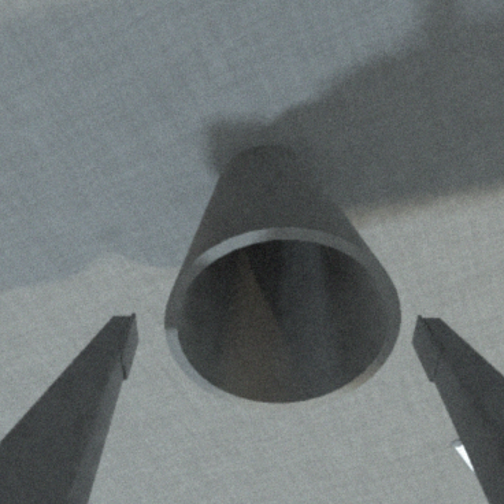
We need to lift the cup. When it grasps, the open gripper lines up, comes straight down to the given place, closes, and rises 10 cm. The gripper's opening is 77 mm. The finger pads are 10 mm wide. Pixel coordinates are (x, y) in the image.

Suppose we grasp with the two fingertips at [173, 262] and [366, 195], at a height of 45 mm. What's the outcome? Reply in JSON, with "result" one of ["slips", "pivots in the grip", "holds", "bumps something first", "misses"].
{"result": "holds"}
